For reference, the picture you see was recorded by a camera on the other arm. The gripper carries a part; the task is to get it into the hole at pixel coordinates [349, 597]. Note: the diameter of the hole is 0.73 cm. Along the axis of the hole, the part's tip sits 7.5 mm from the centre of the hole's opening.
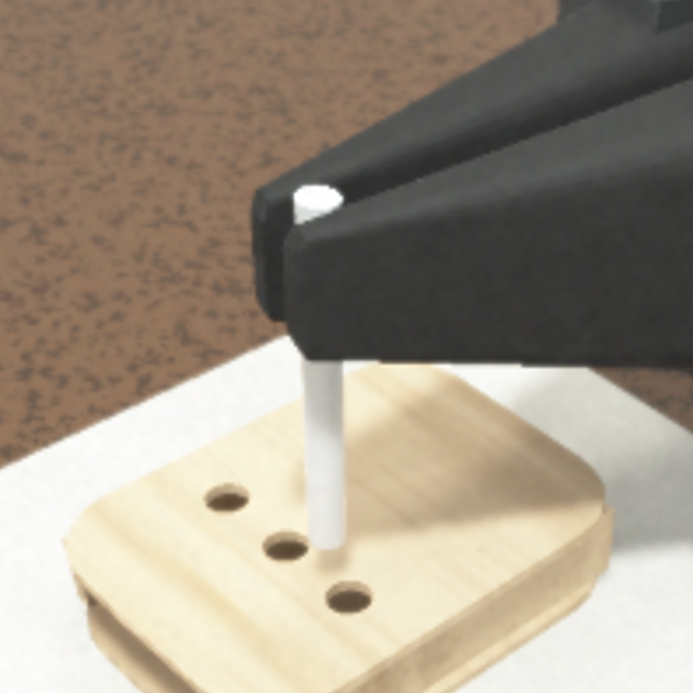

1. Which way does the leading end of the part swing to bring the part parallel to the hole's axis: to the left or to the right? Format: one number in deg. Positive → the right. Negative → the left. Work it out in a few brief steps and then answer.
Leading end at (327, 537)
50 mm back along its center line: (318, 214)
If it were straight, that would be at (295, 220)
The difference has a component of 23.6 px to the right
At about 8.39 px/mm, that's 23.6 / 8.39 = 2.8 mm
Its top leans asin(2.8 / 50) = 3° that way, so its leading end points to the left
Answer: 3

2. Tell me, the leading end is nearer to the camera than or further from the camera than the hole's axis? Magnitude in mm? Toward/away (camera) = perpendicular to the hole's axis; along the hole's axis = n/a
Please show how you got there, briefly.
Leading end at (327, 537), hole at (349, 597)
Gap along the axis ≈ 7.5 mm
Pushed straight in, it lands at (330, 574)
Its miss has a component of 24.1 px further from the camera
Scale that way ≈ 4.57 px/mm
Offset = 24.1 / 4.57 = 5.3 mm
Answer: Further, 5.3 mm

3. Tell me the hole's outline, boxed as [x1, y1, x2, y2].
[324, 580, 373, 614]

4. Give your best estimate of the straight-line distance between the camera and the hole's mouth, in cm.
20.9 cm
